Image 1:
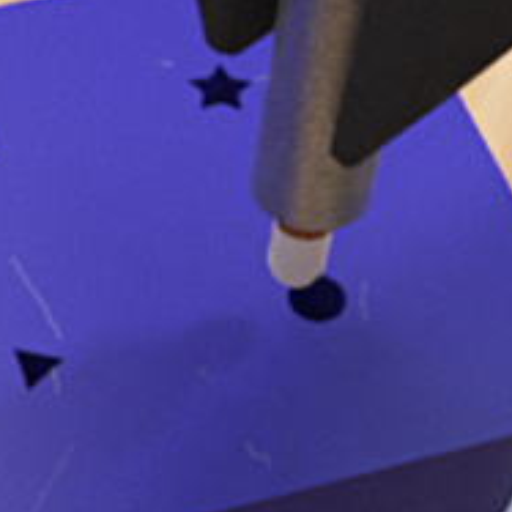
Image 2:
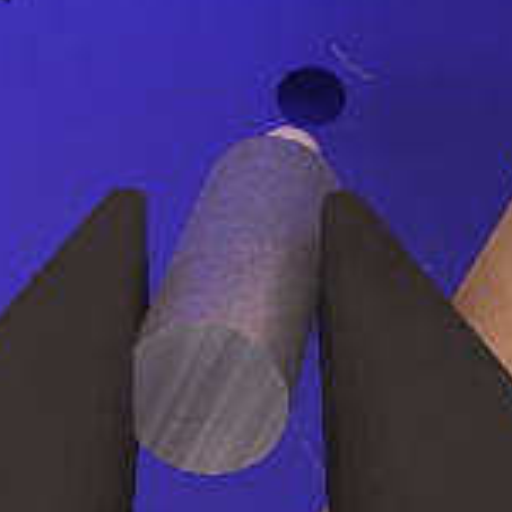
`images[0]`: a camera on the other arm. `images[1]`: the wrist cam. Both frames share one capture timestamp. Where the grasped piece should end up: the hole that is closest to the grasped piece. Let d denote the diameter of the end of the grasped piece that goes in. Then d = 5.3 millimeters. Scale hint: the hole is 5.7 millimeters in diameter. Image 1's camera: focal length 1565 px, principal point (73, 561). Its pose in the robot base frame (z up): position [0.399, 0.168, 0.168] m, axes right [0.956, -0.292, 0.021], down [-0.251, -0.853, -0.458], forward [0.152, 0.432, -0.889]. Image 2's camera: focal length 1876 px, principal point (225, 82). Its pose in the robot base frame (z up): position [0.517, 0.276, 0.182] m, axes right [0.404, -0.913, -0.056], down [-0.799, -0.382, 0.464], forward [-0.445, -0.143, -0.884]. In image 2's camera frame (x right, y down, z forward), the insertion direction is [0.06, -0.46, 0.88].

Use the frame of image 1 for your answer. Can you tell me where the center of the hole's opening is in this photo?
(316, 298)

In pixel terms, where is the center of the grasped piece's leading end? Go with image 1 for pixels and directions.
(293, 272)

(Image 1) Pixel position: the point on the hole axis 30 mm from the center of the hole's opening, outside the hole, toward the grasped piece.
(377, 67)

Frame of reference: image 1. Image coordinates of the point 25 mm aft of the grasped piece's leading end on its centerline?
(340, 41)

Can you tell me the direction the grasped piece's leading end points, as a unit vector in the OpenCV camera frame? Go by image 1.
[-0.04, 0.60, 0.80]

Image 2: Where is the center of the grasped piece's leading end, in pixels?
(290, 151)

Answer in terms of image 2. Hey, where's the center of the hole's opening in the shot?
(311, 97)

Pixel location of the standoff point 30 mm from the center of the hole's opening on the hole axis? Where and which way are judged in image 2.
(304, 304)

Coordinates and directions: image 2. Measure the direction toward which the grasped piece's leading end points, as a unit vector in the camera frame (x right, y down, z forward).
[0.17, -0.35, 0.92]

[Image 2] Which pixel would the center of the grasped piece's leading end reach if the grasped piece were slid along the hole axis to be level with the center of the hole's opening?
(292, 124)

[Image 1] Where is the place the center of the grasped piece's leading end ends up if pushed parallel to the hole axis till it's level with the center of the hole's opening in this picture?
(287, 302)

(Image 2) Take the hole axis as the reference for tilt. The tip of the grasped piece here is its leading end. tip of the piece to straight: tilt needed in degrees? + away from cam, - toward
-7°

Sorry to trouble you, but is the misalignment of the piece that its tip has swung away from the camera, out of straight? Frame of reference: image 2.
Yes

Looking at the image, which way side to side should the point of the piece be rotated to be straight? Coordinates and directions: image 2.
Left

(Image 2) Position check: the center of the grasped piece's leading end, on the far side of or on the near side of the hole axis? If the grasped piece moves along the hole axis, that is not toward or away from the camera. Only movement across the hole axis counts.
far side

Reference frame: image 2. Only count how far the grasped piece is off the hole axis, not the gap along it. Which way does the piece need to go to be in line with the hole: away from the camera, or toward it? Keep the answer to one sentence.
It needs to go toward the camera.
